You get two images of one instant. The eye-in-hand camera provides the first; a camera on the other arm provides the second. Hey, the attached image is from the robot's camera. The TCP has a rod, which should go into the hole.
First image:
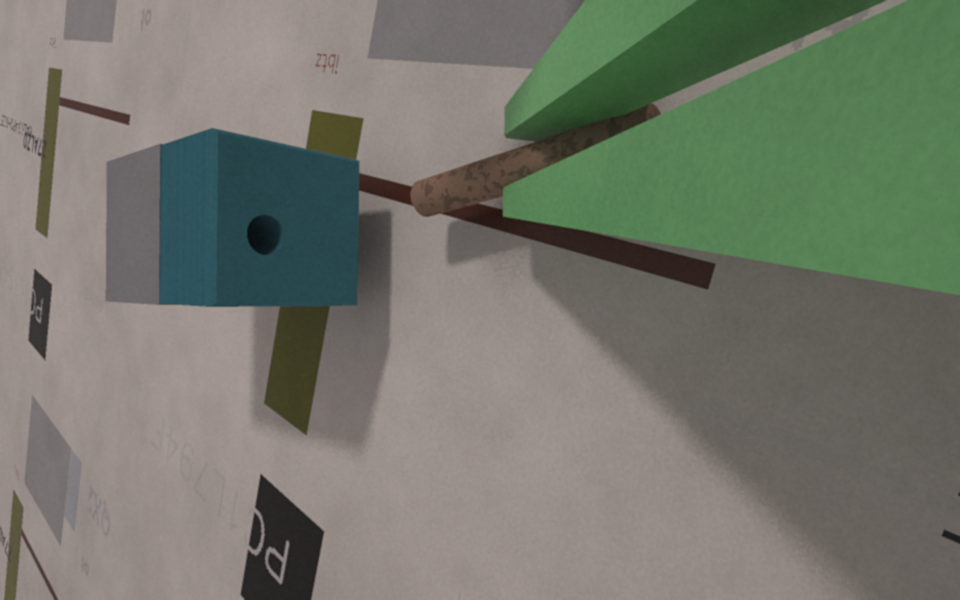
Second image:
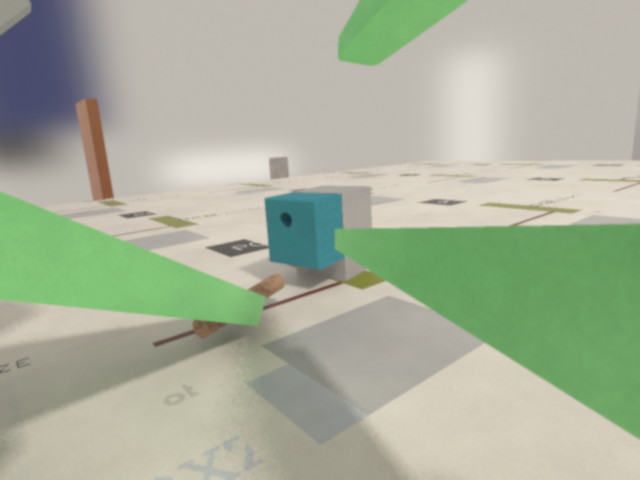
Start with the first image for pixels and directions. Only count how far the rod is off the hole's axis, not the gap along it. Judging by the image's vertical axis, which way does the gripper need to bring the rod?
Down
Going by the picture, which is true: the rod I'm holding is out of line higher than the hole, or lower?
higher
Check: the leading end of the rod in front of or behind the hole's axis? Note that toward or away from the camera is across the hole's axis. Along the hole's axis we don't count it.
Behind
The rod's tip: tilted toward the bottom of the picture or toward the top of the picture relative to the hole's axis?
Down
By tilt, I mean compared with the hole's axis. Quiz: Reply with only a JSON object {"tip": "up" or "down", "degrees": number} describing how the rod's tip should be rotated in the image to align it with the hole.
{"tip": "up", "degrees": 7}
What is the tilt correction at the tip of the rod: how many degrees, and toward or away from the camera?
3° away from the camera
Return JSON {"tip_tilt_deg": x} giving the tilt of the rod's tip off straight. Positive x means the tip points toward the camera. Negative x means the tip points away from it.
{"tip_tilt_deg": 3}
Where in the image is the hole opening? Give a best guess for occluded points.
x=265, y=234
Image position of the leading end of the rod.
x=423, y=198
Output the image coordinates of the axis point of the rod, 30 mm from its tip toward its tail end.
x=537, y=164
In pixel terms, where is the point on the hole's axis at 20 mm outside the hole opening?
x=323, y=229
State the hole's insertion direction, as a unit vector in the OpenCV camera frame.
[-0.77, -0.02, 0.64]
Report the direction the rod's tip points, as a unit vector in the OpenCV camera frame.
[-0.78, 0.11, 0.62]
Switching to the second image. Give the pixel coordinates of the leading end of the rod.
x=278, y=281
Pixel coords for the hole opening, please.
x=285, y=220
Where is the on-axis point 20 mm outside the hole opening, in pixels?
x=259, y=227
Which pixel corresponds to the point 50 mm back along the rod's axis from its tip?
x=206, y=324
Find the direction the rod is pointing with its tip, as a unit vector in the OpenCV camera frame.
[0.47, -0.25, 0.85]
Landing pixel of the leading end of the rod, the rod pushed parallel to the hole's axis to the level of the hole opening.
x=302, y=270
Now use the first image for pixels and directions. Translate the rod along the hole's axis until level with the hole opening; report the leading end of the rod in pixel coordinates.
x=365, y=205
